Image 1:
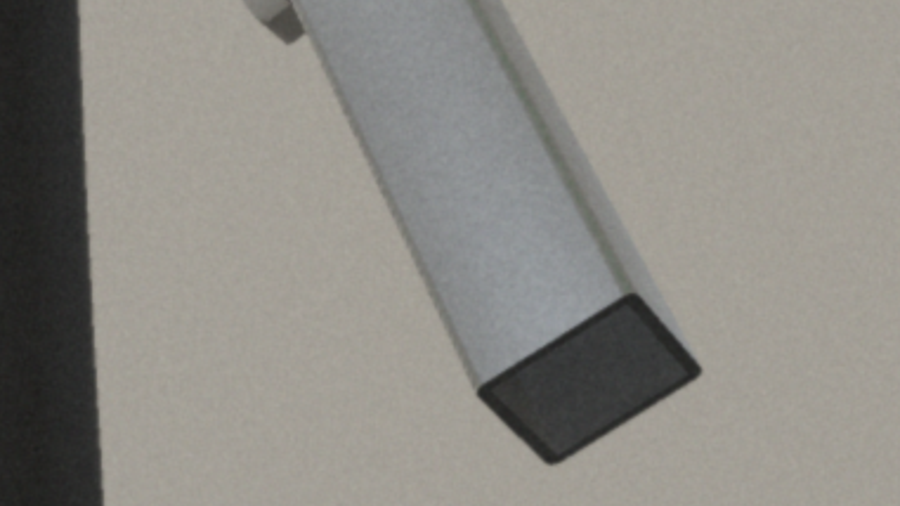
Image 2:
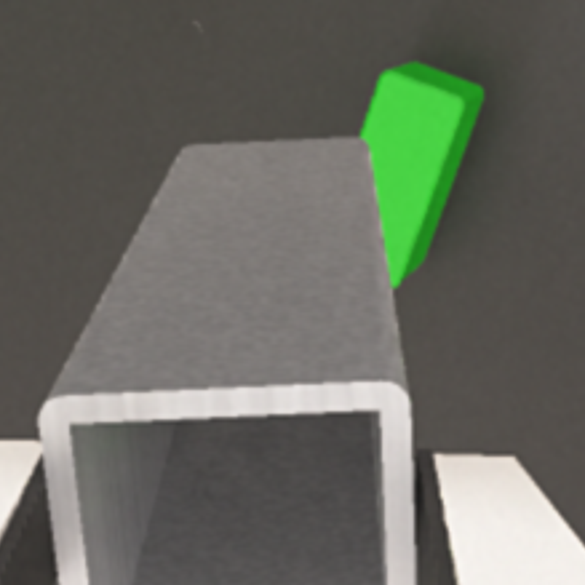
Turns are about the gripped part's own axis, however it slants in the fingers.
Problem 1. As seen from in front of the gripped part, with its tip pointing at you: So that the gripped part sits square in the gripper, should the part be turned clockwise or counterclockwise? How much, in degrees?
counterclockwise, 5°

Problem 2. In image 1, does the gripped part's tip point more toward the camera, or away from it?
toward

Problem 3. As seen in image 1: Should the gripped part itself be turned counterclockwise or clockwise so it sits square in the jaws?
counterclockwise

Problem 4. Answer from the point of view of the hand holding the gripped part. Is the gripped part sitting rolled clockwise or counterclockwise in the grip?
counterclockwise

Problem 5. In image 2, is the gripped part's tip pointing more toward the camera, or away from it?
away
